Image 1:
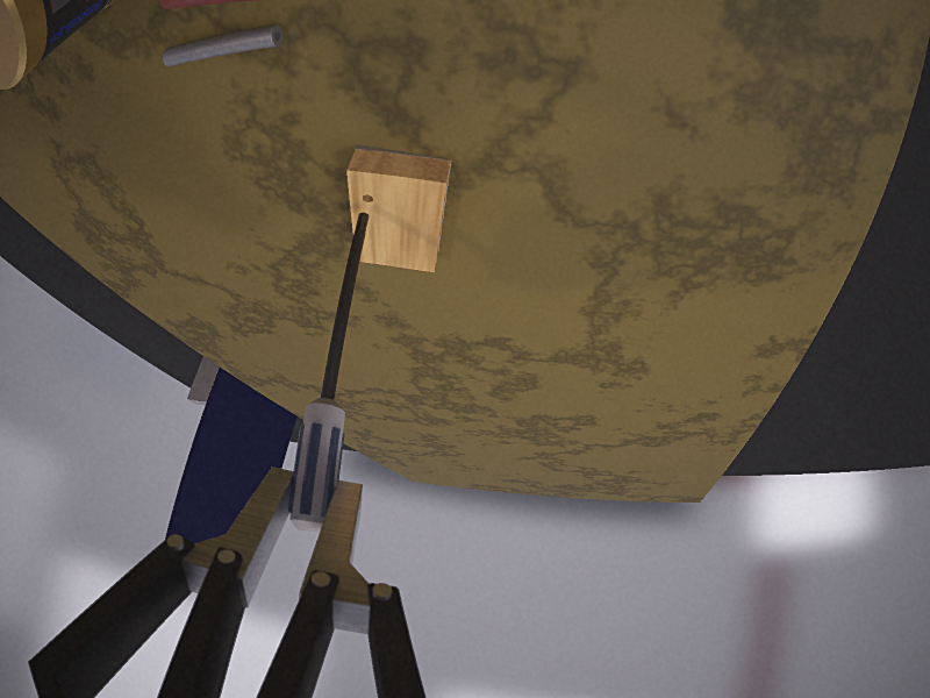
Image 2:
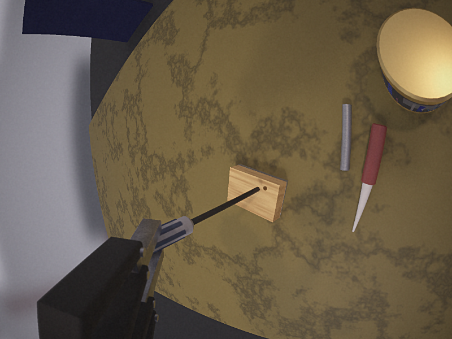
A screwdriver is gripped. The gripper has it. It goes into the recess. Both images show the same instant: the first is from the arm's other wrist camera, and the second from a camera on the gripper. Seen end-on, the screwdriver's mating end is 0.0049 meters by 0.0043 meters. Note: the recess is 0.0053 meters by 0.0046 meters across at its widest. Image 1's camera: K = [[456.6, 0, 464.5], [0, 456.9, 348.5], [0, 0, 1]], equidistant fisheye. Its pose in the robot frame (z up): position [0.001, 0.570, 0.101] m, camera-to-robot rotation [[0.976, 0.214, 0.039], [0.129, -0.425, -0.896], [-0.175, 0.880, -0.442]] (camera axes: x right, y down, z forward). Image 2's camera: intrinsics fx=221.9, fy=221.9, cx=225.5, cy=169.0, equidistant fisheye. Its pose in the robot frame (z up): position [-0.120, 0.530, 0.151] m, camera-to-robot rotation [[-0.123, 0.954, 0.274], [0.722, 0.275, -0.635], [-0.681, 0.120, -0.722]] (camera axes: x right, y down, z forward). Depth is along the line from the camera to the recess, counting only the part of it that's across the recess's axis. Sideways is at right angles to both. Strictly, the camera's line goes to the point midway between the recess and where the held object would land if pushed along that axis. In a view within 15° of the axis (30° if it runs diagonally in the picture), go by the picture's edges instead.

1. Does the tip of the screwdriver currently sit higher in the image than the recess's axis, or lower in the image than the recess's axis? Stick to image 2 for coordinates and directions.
Higher
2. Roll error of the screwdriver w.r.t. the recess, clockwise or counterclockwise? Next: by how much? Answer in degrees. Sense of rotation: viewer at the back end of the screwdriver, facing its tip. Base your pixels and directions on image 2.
Can't tell exactly from this view: probably between 27° clockwise and 3° counterclockwise. A closer look or another angle would help.
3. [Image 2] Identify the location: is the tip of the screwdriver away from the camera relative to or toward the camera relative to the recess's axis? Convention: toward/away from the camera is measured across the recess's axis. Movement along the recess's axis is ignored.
Away
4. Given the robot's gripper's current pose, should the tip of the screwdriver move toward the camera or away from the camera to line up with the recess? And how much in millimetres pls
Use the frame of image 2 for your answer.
3 mm toward
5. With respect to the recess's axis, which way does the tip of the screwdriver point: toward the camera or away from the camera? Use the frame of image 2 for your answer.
Toward
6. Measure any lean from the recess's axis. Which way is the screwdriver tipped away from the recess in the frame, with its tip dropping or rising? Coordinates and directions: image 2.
rising
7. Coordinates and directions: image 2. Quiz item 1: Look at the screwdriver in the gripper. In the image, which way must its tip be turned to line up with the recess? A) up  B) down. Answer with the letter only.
B
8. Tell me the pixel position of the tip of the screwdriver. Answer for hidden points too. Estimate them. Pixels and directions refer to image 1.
[364, 215]
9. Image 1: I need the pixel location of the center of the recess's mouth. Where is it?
[367, 198]
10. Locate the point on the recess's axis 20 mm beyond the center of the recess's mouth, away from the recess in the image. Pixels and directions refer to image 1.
[356, 232]
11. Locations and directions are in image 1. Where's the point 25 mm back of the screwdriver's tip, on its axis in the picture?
[353, 261]
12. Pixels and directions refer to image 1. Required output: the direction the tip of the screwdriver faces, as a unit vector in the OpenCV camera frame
[0.05, -0.90, 0.44]
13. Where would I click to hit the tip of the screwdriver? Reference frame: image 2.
[258, 188]
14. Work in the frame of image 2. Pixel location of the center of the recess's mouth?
[265, 188]
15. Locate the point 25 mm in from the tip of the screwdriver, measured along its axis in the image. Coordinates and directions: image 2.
[242, 197]
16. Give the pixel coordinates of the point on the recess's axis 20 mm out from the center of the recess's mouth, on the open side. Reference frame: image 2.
[253, 193]
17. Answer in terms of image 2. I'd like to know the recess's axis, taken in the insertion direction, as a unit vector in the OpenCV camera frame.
[0.69, -0.19, 0.70]
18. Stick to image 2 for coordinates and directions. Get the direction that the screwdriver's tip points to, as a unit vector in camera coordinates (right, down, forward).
[0.69, -0.24, 0.68]
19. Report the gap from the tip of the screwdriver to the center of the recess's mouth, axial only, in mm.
7
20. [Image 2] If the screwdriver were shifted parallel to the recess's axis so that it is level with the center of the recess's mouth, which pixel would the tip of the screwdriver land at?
[262, 187]
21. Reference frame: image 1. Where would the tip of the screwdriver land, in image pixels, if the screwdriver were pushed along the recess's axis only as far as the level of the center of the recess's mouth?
[367, 203]
